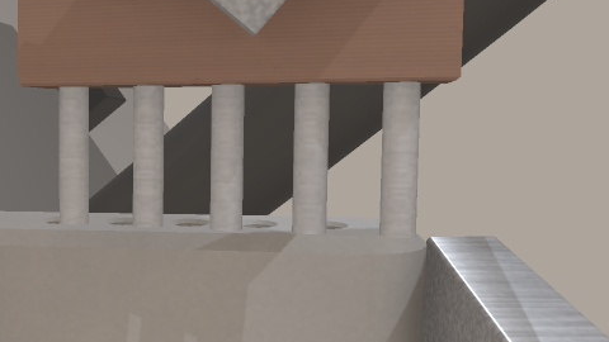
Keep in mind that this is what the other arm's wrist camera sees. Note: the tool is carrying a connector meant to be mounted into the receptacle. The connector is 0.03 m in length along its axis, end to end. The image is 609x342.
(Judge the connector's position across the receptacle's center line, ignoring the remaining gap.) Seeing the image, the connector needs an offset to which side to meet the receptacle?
The left

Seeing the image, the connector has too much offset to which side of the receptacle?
The right

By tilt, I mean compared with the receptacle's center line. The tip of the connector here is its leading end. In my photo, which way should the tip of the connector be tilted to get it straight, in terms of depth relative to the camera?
Away from the camera

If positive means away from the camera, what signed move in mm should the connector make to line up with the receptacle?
+17.7 mm

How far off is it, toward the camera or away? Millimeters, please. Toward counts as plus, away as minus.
+17.7 mm

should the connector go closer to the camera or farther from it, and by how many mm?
farther from the camera, 17.7 mm
